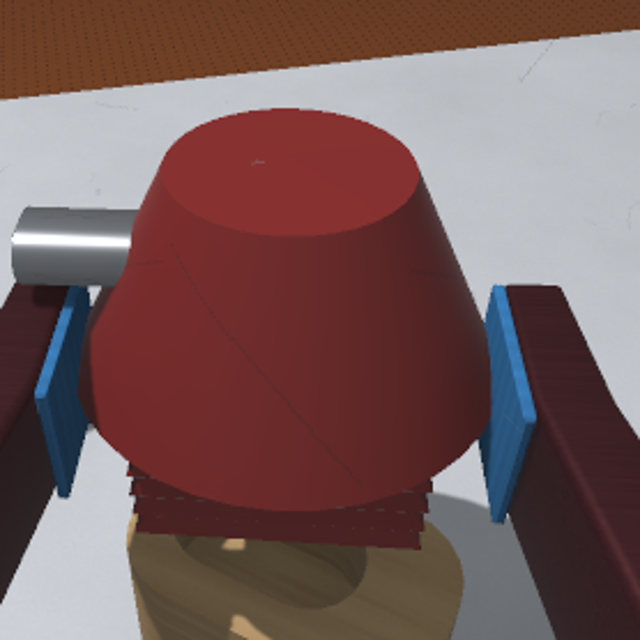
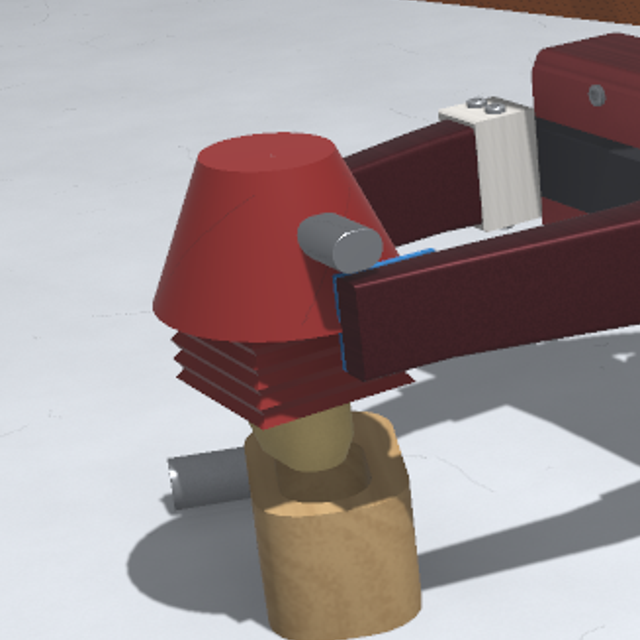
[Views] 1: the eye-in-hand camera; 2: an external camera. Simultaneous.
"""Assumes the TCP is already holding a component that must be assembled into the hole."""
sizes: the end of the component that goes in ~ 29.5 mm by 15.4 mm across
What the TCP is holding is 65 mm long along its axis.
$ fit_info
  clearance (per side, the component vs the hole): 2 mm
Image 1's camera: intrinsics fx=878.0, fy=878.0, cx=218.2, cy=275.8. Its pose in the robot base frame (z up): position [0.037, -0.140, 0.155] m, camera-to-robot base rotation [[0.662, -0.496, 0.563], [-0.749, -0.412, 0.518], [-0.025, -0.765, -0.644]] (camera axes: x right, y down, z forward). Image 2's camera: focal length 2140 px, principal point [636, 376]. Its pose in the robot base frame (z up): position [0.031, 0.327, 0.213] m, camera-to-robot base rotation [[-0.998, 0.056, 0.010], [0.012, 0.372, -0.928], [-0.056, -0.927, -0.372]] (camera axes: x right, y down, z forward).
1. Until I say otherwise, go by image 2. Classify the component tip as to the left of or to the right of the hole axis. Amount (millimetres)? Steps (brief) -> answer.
Tip at [303, 451], hole at [322, 470]
Gap along the axis ≈ 4.7 mm
Pushed straight in, it lands at [306, 471]
Its miss has a component of 16.1 px left
Scale that way ≈ 4.76 px/mm
Offset = 16.1 / 4.76 = 3.4 mm
Answer: 3.4 mm left
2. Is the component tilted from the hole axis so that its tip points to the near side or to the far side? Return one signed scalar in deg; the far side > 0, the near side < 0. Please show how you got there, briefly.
If it were straight, the component would be seen about 67° from end-on
It's seen about 67° from end-on
Its tail end leans 67 - 67 = 0°
Answer: 0
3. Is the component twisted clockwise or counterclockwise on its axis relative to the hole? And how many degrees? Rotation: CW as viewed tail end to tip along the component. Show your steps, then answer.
Across its tip, its midline runs from [278, 460] to [328, 443]
Matched to the hole, that would run from [274, 455] to [332, 447]
So it's rolled about 24° counterclockwise
Answer: 24° counterclockwise
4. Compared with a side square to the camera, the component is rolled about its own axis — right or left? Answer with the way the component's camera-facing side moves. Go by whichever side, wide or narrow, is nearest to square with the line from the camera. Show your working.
Across its tip, its midline runs from [278, 460] to [328, 443]
Square to the camera, that would run from [274, 455] to [332, 448]
So it's rolled about 26° right
Answer: Right
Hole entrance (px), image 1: [267, 535]
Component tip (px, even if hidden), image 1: [278, 503]
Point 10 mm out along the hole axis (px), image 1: [268, 498]
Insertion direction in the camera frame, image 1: [0.03, 0.76, 0.64]
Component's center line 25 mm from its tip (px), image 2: [289, 340]
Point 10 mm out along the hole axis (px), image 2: [316, 426]
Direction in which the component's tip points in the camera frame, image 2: [0.06, 0.93, 0.37]
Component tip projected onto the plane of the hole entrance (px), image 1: [277, 520]
